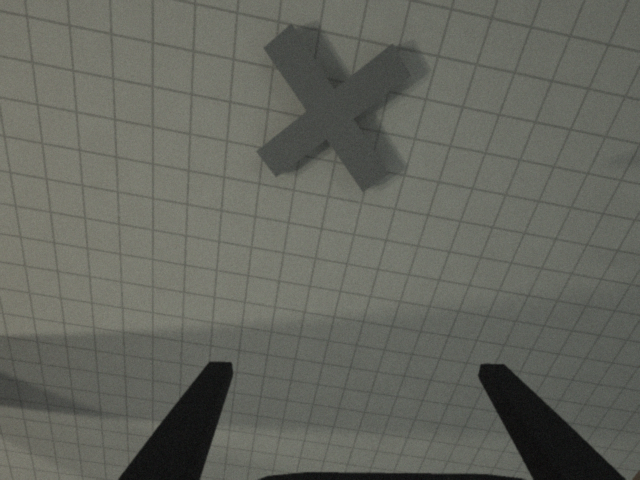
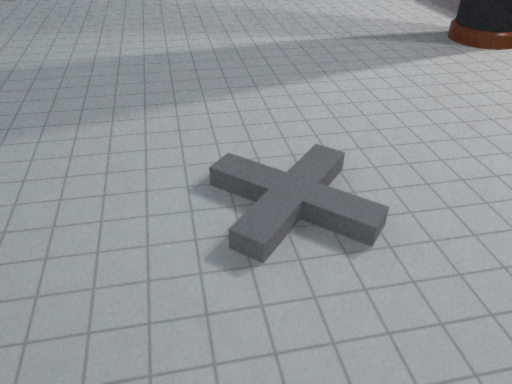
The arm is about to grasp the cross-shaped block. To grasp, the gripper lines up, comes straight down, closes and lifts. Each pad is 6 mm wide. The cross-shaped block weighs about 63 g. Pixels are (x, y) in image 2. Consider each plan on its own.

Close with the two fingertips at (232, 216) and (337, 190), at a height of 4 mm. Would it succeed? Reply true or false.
true

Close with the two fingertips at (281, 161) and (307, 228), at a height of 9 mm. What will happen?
It's held firmly, and lifts cleanly.

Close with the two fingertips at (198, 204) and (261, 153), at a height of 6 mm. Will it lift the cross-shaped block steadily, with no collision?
Yes.

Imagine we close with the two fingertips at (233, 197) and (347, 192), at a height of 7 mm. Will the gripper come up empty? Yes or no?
No

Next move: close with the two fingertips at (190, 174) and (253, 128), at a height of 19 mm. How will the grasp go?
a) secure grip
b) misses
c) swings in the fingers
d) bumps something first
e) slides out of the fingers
b

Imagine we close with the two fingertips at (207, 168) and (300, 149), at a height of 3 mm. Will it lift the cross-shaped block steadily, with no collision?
No
